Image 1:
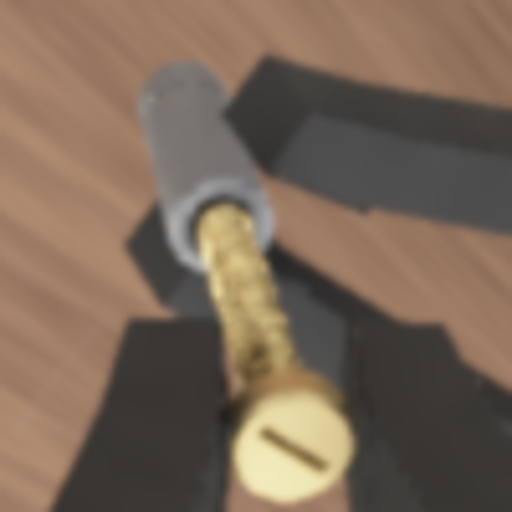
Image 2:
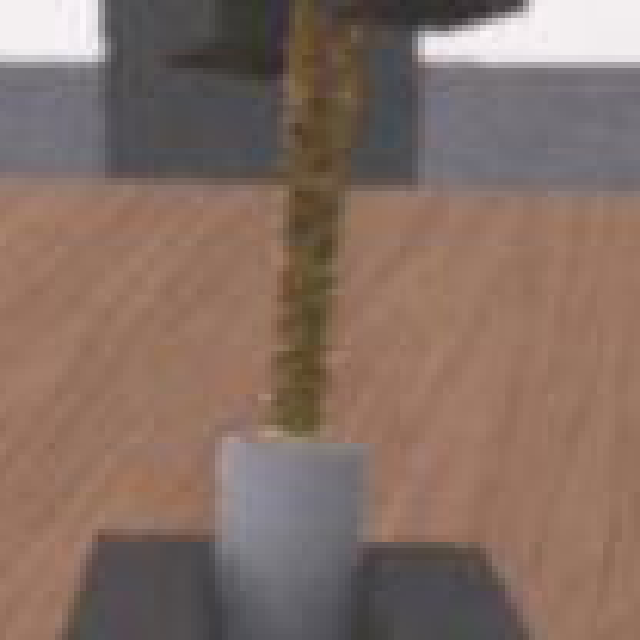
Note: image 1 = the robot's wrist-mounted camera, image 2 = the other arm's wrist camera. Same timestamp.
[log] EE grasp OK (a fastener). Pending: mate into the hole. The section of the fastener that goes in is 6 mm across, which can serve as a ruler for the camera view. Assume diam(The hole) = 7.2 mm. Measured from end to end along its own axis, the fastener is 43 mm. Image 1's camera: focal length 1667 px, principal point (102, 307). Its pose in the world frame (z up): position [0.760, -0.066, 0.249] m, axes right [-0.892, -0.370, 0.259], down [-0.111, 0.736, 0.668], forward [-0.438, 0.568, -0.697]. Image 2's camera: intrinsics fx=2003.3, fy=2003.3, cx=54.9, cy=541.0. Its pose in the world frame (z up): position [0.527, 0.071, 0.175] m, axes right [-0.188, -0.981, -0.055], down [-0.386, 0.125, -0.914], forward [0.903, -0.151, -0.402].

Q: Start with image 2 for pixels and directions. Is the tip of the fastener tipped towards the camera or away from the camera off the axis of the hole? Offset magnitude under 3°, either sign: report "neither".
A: neither
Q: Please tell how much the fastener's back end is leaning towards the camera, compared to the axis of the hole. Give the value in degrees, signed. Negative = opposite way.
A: 0
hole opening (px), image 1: (221, 228)
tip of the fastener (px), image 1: (223, 229)
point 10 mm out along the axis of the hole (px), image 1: (235, 271)
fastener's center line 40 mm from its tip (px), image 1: (287, 429)
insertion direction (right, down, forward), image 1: [-0.08, -0.50, 0.86]
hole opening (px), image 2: (294, 441)
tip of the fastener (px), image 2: (296, 439)
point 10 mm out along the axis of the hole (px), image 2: (303, 313)
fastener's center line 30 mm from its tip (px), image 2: (324, 49)
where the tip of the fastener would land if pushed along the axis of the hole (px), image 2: (295, 441)
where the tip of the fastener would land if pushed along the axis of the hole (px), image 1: (223, 228)
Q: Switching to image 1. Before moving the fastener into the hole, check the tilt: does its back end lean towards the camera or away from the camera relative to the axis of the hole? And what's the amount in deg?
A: 0°
